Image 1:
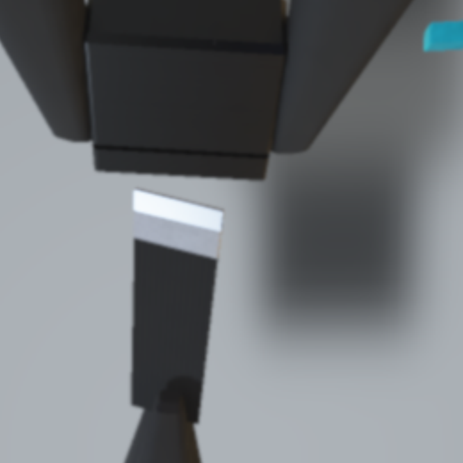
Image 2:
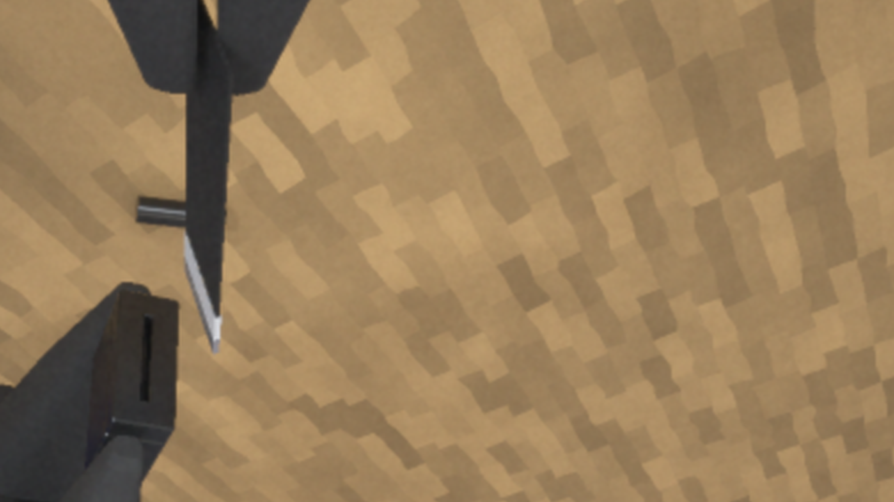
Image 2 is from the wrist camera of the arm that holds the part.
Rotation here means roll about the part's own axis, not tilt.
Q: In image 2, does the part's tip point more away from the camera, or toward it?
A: away
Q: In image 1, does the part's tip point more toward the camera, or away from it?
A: toward
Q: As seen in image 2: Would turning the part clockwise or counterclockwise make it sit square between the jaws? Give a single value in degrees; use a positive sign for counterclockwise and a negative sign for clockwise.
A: -17
